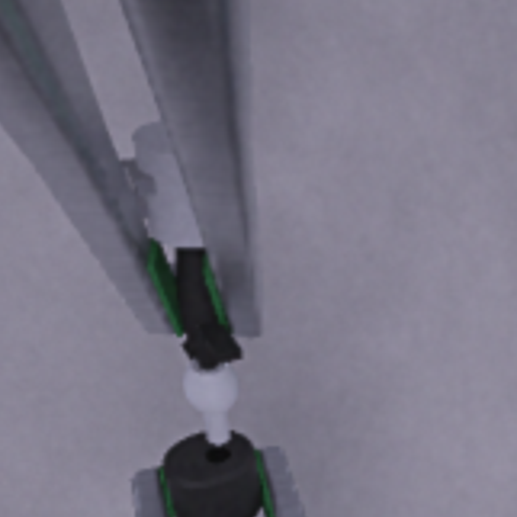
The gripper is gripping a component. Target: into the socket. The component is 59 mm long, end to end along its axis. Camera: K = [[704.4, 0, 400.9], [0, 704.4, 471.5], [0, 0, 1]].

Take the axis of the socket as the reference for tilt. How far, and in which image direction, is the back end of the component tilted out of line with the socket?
1.9° to the right
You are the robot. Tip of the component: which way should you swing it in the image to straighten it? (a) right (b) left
a
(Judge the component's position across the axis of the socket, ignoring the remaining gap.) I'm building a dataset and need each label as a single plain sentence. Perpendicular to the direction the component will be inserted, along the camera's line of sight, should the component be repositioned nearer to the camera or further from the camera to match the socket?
It should be repositioned nearer to the camera.
